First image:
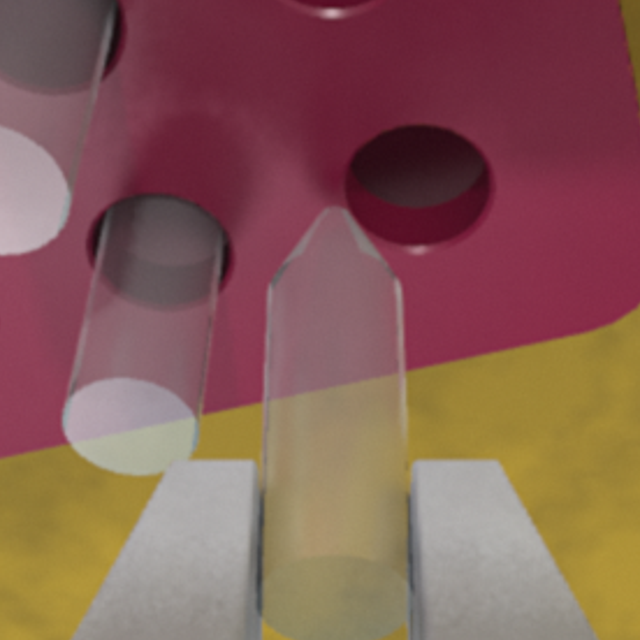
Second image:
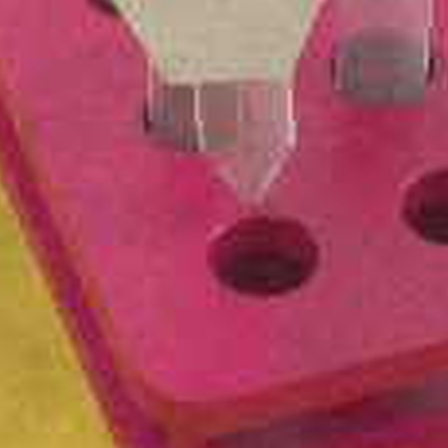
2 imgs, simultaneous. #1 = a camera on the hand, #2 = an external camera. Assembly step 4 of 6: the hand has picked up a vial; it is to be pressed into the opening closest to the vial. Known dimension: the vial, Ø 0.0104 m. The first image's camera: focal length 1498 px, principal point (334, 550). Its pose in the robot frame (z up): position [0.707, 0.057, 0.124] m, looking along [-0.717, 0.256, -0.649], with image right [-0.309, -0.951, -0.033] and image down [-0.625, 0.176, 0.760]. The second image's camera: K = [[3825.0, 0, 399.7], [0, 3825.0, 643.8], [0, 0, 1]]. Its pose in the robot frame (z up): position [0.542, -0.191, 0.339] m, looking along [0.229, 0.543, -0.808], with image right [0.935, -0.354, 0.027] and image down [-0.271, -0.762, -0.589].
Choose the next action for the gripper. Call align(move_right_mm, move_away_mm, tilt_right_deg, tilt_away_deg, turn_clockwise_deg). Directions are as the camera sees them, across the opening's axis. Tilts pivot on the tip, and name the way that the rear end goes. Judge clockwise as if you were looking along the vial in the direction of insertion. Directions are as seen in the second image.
align(1.2, -6.6, 3, 2, 0)
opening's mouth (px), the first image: (417, 191)
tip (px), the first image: (334, 219)
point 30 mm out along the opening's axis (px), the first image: (418, 456)
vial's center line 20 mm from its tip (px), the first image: (334, 400)
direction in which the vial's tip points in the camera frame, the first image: [0.00, -0.79, 0.61]
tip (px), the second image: (251, 194)
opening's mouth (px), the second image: (262, 254)
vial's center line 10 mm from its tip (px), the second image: (246, 133)
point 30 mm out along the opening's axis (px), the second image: (262, 60)
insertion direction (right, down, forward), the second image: [-0.03, 0.59, 0.81]
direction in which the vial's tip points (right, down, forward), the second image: [0.02, 0.56, 0.83]
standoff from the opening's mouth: 2.5 mm
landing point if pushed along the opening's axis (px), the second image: (251, 209)
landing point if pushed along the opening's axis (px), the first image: (335, 200)
